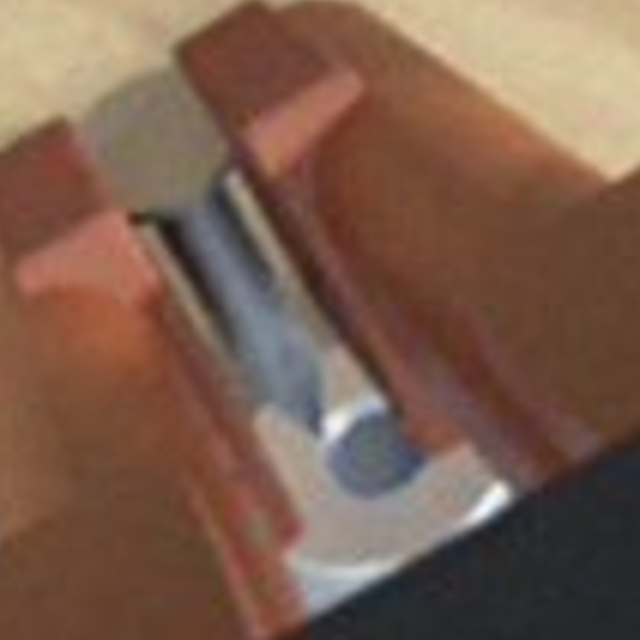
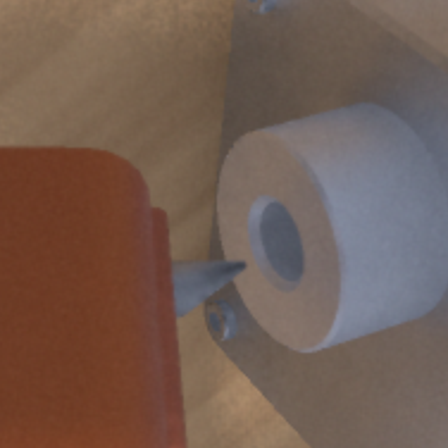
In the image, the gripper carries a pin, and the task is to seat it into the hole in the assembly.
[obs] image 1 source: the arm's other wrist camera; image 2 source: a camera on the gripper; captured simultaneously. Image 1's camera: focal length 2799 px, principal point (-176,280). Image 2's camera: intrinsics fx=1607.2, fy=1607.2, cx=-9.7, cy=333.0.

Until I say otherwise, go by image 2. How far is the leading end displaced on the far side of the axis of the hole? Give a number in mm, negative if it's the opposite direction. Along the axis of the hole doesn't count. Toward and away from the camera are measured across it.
3.1

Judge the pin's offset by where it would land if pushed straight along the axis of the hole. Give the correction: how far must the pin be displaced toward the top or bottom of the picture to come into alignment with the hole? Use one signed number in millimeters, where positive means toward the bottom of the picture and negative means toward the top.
-1.0 mm

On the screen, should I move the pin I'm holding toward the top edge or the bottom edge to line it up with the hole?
top

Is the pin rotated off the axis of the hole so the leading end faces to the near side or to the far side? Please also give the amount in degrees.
3 degrees to the far side
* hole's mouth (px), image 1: (374,444)
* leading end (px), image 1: (319,433)
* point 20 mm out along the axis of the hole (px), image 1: (267,254)
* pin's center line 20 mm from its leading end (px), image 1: (217,253)
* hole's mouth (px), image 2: (275,244)
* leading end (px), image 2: (244,264)
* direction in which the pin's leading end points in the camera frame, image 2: [0.88, -0.30, 0.37]
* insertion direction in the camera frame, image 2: [0.91, -0.27, 0.33]
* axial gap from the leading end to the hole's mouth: 2.0 mm
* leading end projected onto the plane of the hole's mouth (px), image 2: (262,259)
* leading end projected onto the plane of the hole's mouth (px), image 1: (330,450)
